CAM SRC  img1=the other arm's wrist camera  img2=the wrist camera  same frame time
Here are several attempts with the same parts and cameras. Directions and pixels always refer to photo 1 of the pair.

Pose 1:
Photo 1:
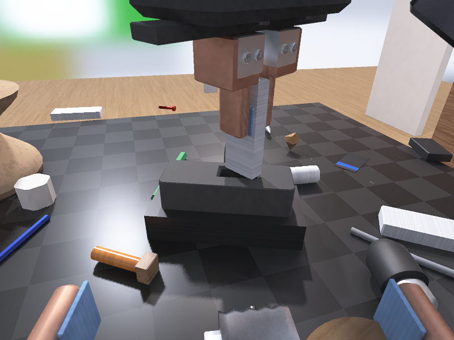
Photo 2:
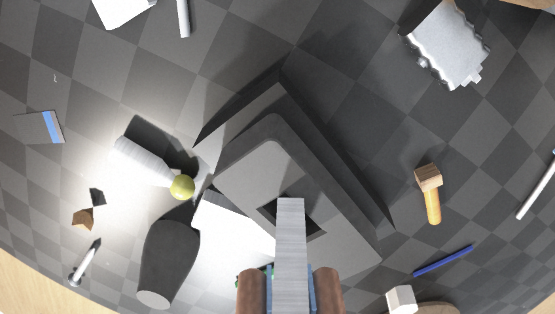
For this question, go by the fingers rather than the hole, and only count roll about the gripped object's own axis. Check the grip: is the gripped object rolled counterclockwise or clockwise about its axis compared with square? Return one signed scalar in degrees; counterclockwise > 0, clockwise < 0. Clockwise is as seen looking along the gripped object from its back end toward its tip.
0
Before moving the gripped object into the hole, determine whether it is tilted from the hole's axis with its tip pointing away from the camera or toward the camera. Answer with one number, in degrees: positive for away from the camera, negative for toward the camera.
0
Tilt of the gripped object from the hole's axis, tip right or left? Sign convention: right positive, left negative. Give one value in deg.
0
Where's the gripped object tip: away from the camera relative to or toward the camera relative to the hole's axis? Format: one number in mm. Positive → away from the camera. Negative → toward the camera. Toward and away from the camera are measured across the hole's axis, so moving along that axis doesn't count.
0
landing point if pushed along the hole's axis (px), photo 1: [242, 172]

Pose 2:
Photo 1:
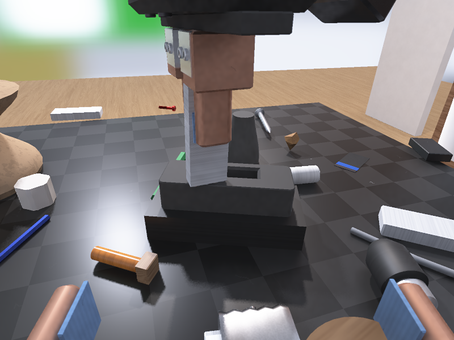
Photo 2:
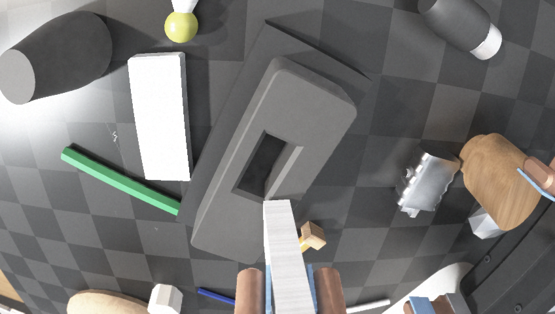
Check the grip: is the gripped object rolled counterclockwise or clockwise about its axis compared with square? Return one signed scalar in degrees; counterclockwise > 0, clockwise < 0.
0
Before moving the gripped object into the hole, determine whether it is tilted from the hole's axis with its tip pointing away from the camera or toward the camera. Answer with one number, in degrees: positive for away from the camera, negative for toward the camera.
3
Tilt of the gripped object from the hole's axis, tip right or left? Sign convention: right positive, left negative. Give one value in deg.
-1
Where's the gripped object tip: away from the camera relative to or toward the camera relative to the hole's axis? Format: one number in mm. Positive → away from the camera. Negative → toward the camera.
-12
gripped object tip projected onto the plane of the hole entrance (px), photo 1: [206, 181]

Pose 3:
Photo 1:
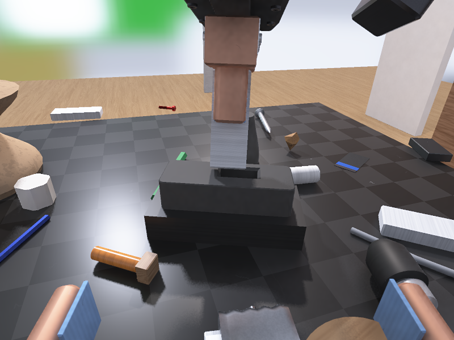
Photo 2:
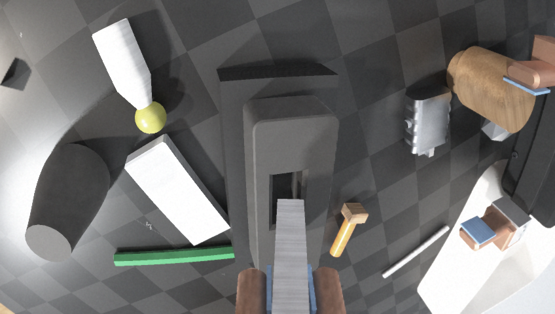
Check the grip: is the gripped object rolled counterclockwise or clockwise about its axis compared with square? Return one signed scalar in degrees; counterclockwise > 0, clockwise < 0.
0
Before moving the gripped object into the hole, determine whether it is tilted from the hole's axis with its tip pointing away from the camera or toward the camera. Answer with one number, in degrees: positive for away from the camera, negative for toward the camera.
-17
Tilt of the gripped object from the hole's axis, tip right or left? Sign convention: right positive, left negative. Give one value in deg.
-1
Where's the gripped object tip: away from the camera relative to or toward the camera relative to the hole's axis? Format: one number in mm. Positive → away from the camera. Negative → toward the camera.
0
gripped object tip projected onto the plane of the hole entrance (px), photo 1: [228, 171]

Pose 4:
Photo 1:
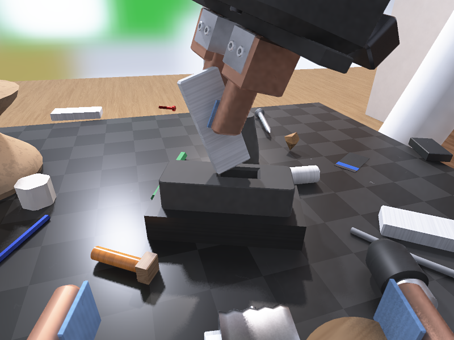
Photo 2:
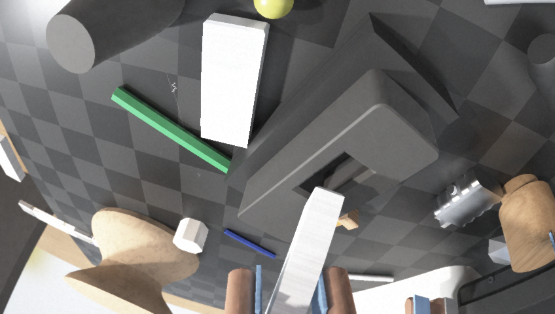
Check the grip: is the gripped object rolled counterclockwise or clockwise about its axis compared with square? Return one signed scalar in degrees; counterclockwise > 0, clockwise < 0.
-2
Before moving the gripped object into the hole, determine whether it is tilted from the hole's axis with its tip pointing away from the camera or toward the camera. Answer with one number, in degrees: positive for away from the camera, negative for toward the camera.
0
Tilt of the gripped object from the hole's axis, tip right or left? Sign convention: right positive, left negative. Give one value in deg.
21
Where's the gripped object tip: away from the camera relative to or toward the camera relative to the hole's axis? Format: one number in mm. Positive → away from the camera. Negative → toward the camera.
0
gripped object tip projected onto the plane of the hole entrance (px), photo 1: [232, 172]
